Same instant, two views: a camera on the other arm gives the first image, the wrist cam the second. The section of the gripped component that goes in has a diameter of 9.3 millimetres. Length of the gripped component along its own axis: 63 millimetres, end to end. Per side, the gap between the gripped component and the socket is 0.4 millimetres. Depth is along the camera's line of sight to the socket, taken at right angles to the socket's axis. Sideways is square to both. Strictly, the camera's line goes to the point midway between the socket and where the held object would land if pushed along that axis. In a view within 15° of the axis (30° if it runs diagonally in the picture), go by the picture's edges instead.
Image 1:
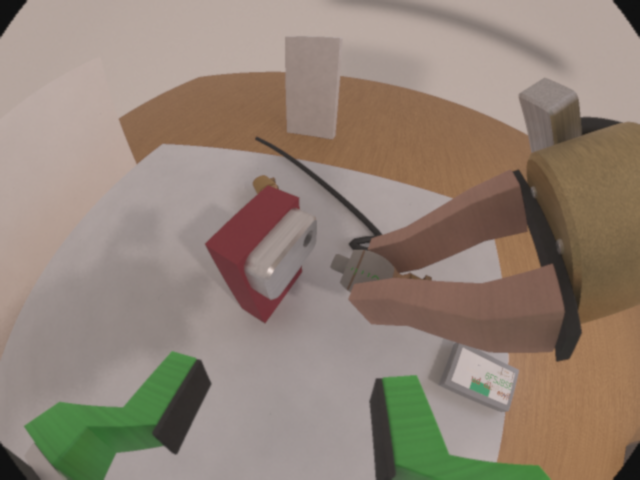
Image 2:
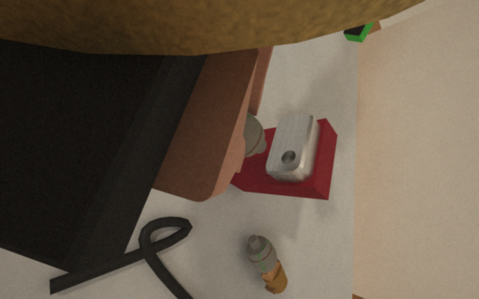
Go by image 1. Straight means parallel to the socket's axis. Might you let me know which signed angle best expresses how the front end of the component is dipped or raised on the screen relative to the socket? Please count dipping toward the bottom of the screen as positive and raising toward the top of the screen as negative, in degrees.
+2°

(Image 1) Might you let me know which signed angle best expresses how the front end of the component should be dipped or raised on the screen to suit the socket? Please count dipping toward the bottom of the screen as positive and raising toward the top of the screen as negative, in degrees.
-2°

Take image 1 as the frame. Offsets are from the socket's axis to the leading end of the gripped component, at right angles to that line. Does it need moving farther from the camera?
No.

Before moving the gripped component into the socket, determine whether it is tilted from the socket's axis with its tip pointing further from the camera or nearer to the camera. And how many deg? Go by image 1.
nearer, 7 degrees

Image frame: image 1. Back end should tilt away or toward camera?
toward
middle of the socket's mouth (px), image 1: [308, 239]
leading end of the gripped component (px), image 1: [333, 260]
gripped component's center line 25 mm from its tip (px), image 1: [375, 278]
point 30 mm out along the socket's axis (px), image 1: [359, 262]
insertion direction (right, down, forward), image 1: [-0.87, -0.40, 0.28]
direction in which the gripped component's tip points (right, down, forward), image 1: [-0.91, -0.38, 0.17]
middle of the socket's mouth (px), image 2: [288, 157]
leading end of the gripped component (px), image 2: [261, 147]
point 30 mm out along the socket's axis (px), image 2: [260, 130]
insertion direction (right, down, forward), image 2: [0.64, 0.49, 0.59]
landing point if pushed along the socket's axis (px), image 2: [275, 159]
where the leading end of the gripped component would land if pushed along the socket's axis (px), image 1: [308, 249]

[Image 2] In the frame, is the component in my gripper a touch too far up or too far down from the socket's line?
down
